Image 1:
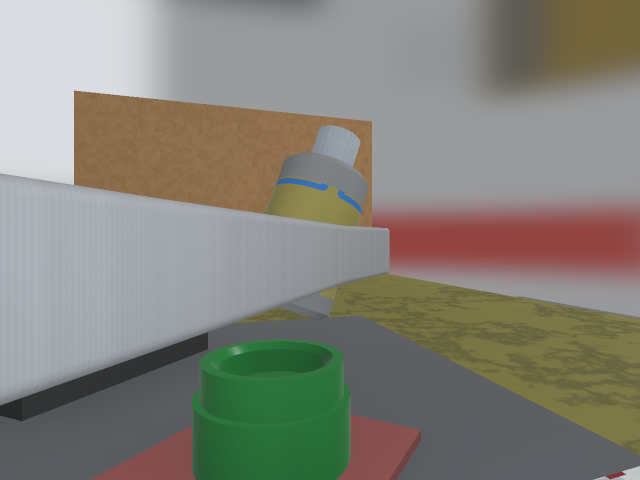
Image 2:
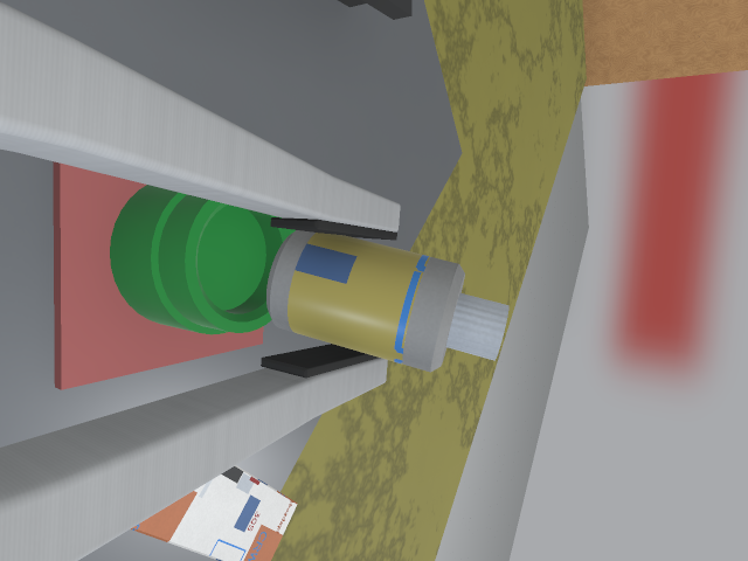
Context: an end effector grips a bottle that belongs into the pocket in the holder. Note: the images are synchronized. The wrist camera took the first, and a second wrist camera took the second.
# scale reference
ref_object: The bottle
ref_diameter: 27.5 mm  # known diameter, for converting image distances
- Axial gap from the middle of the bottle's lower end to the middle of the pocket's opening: 14.6 mm
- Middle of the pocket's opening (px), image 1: [273, 356]
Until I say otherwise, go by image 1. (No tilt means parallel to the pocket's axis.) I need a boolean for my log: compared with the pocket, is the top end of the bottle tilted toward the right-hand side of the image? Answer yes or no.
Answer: yes
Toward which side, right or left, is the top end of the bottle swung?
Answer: right
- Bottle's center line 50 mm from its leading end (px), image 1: [333, 155]
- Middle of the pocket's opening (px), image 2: [249, 258]
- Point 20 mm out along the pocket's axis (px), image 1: [273, 288]
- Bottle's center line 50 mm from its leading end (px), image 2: [475, 325]
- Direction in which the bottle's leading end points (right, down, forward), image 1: [-0.30, 0.93, -0.20]
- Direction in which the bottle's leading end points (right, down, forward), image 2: [-0.95, -0.25, 0.18]
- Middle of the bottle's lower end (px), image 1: [281, 308]
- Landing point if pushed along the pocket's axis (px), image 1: [281, 358]
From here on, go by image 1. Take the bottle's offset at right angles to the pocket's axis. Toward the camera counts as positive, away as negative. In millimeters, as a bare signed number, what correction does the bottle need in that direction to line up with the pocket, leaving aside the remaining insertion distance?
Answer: -2.1
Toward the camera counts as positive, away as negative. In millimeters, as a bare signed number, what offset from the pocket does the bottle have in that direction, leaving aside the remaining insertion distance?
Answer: 2.1
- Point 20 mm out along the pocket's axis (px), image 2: [305, 264]
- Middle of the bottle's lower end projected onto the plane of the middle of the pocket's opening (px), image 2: [248, 270]
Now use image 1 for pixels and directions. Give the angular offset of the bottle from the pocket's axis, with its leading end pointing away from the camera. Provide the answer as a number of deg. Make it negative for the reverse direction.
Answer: -10
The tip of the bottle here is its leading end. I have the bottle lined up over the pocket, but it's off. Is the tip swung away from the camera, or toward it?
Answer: Toward the camera.
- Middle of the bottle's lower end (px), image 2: [288, 275]
